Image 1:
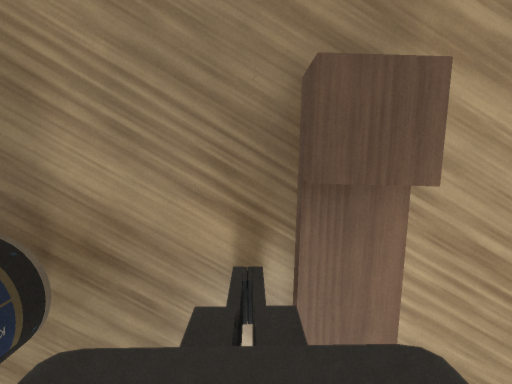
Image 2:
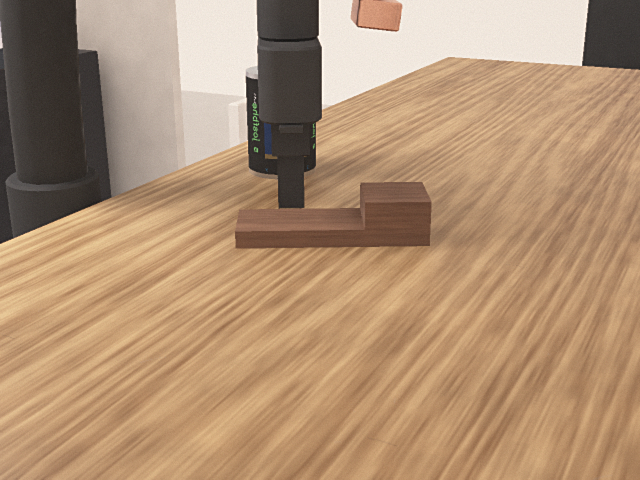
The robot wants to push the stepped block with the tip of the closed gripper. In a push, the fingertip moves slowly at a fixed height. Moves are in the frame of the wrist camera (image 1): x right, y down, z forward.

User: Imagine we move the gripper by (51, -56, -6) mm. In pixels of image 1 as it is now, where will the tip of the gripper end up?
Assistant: (342, 187)

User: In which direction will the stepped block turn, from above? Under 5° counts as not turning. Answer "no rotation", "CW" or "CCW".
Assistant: no rotation
